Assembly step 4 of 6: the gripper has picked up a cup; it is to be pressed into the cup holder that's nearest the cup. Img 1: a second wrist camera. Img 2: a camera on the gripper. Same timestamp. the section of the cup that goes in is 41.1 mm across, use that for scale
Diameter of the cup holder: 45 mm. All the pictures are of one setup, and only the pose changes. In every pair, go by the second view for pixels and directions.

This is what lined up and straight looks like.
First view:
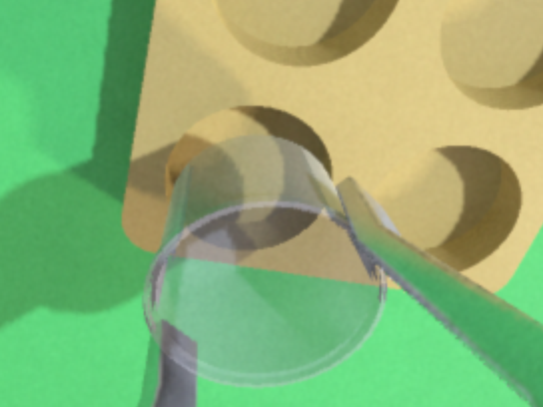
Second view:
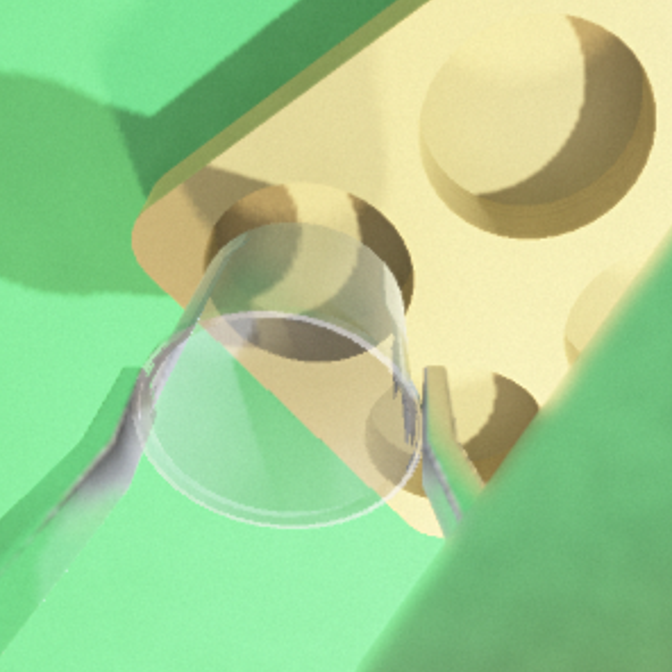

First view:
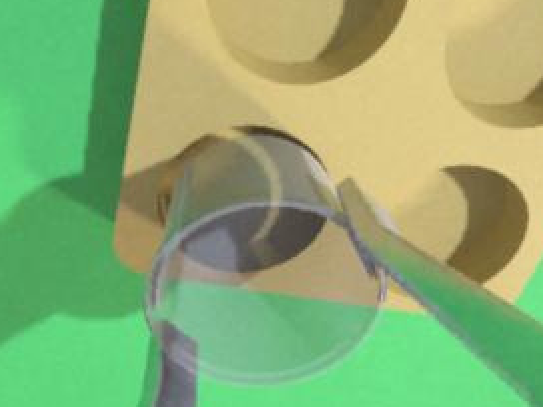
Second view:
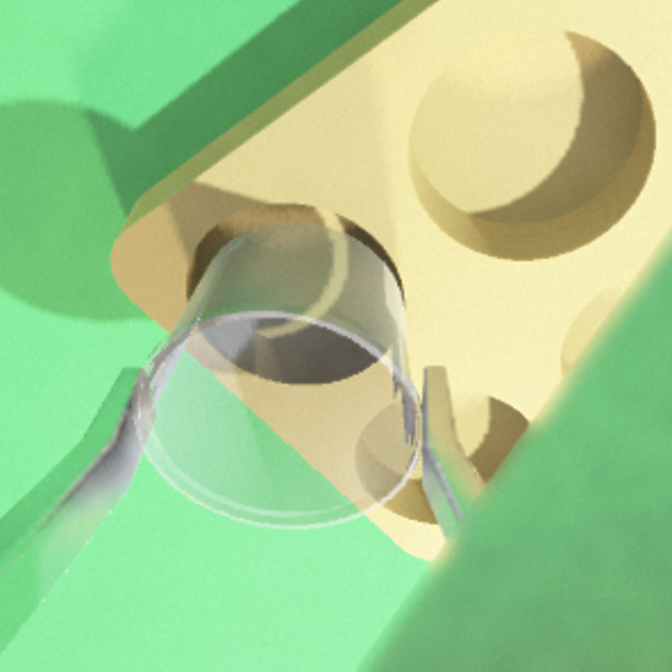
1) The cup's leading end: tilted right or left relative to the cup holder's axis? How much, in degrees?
Right, 0.2 degrees

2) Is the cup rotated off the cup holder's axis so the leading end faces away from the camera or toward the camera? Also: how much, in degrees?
Away, 0.3 degrees
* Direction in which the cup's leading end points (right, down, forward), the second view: [0.02, -0.64, 0.77]

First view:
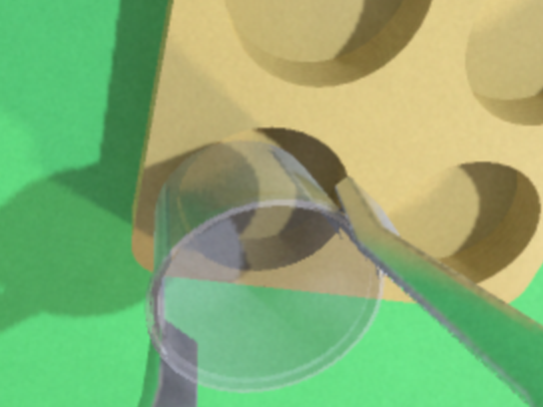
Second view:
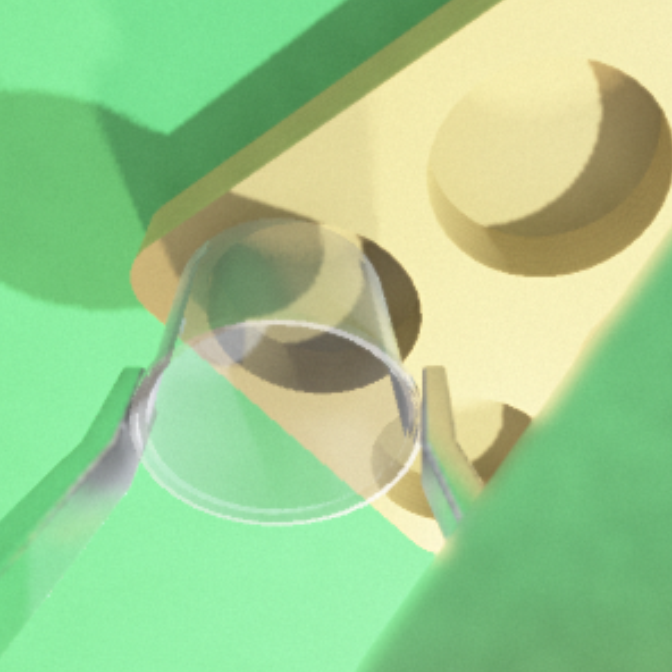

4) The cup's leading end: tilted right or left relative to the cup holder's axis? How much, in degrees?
Left, 6.4 degrees

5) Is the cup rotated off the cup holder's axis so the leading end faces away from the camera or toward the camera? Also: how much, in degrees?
Away, 1.8 degrees

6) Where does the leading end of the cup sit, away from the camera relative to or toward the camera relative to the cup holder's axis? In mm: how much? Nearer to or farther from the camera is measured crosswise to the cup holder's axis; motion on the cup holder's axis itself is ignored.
Toward, 3 mm
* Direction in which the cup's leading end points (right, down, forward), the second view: [-0.10, -0.68, 0.72]

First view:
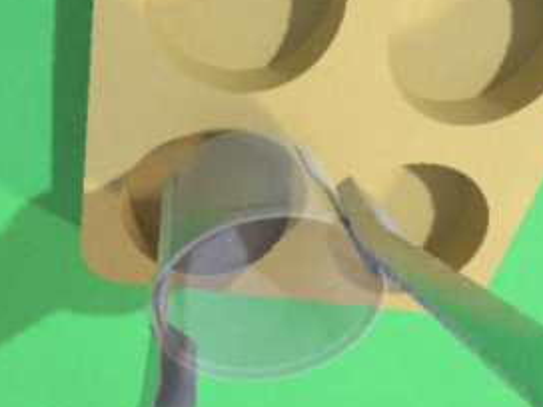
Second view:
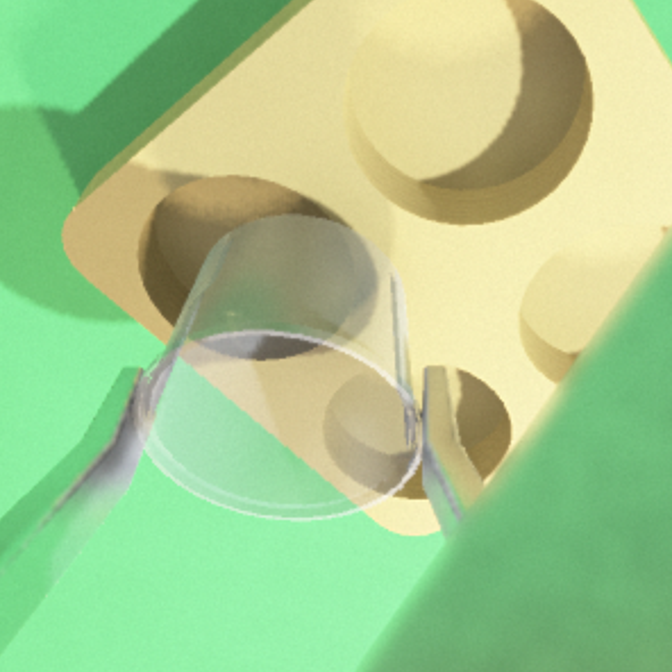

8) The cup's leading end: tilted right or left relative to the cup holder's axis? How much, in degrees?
Left, 2.3 degrees

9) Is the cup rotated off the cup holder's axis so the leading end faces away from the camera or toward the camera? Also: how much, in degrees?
Toward, 5.9 degrees
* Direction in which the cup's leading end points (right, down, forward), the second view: [0.03, -0.73, 0.68]

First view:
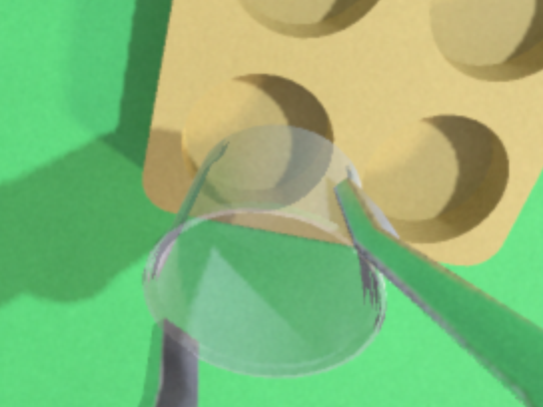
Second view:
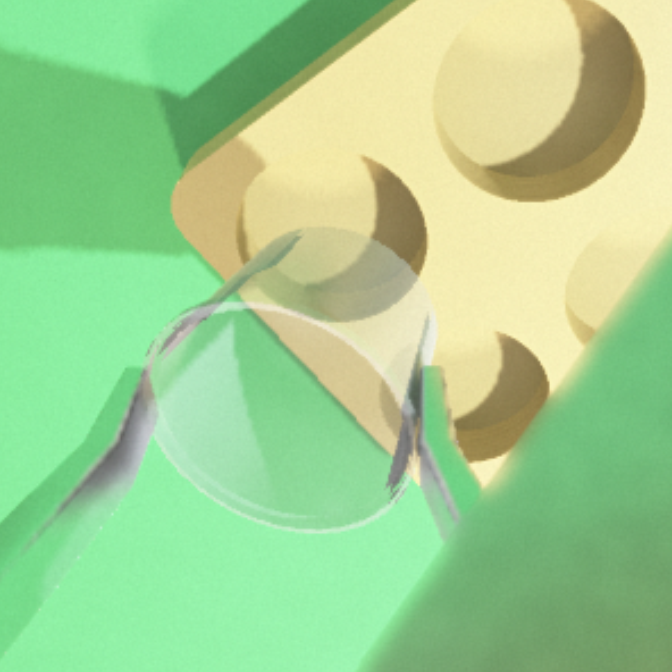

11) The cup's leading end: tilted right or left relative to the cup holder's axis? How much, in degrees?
Right, 12.1 degrees

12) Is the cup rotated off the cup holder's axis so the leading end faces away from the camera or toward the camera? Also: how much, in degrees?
Toward, 3.0 degrees

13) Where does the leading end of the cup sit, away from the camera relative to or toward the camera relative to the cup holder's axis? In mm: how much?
Toward, 1 mm
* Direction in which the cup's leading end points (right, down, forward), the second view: [0.23, -0.59, 0.78]

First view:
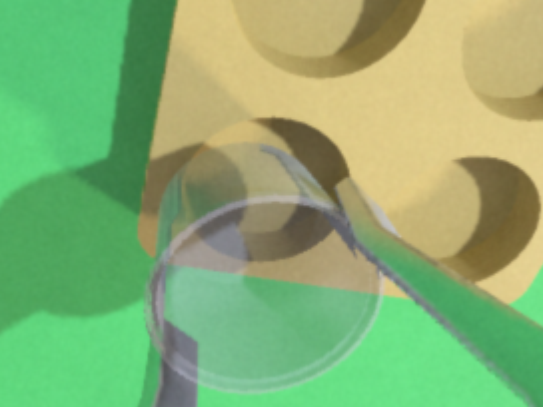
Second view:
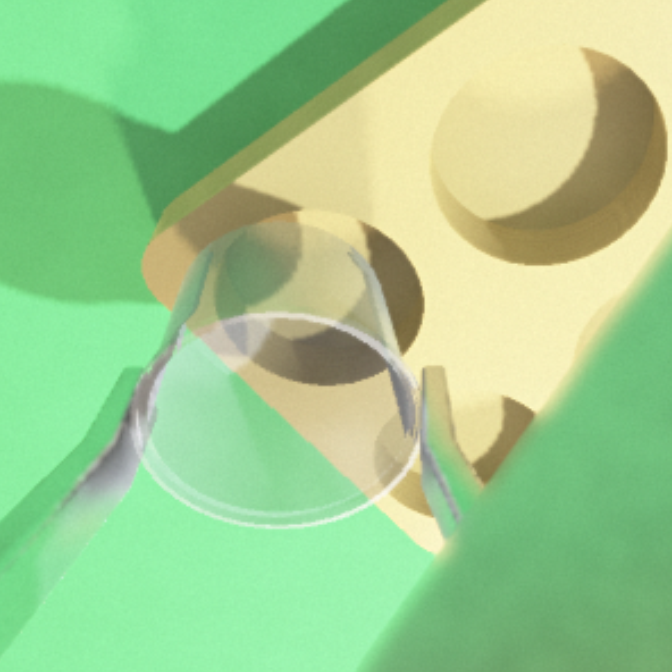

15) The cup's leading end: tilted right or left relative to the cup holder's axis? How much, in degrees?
Left, 6.7 degrees

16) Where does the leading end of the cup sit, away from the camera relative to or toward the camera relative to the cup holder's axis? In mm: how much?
Toward, 3 mm
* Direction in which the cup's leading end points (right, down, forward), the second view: [-0.10, -0.64, 0.76]
